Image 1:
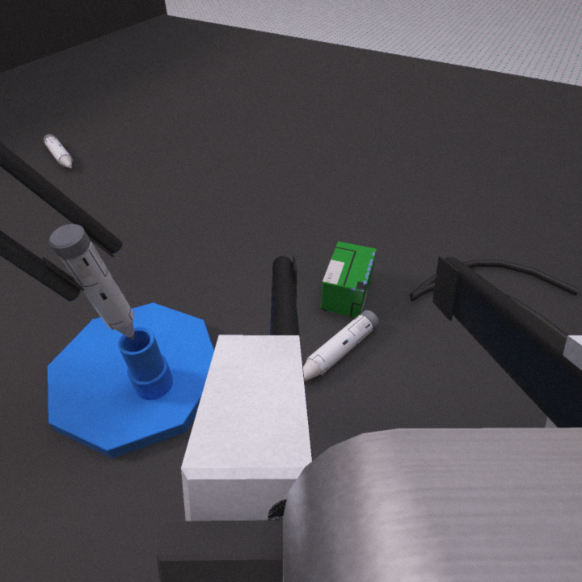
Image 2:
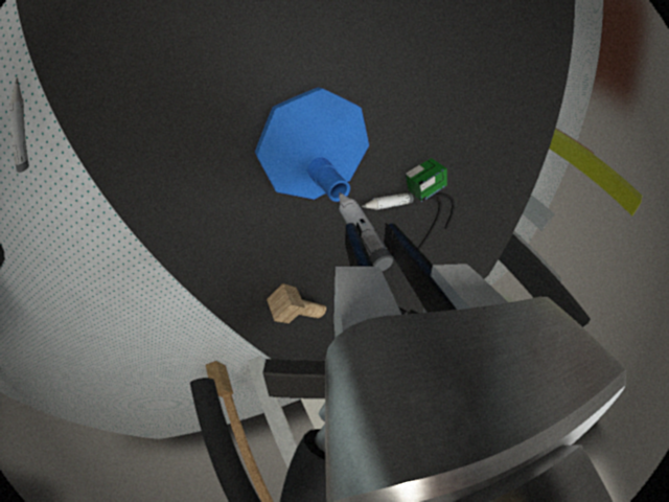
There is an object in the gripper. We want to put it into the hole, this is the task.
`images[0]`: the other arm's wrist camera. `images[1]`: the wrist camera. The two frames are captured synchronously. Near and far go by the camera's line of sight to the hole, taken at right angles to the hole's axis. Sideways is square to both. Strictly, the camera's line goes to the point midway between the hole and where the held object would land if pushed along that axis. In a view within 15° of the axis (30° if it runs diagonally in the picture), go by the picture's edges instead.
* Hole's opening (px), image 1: (136, 339)
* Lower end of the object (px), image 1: (133, 338)
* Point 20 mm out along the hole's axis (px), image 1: (127, 317)
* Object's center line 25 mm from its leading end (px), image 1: (117, 313)
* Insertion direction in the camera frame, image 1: [0.01, 0.70, 0.71]
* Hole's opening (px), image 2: (339, 191)
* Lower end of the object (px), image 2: (339, 193)
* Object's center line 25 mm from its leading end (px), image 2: (350, 209)
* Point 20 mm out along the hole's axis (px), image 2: (350, 203)
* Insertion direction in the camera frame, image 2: [-0.41, -0.64, 0.65]
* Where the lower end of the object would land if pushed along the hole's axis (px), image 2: (338, 191)
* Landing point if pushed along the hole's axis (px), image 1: (134, 341)
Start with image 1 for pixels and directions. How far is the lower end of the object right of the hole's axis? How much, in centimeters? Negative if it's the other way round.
-0.12
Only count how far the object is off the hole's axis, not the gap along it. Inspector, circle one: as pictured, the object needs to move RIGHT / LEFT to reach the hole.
Right
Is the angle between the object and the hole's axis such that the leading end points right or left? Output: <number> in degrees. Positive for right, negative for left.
+6
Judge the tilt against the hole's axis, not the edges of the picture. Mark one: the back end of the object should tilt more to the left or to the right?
right
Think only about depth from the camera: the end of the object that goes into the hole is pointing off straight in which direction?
Away from the camera
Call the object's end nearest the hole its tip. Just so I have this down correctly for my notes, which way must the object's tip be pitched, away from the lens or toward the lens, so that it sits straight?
Toward
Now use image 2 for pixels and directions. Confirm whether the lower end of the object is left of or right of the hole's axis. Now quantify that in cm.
0.11 cm left
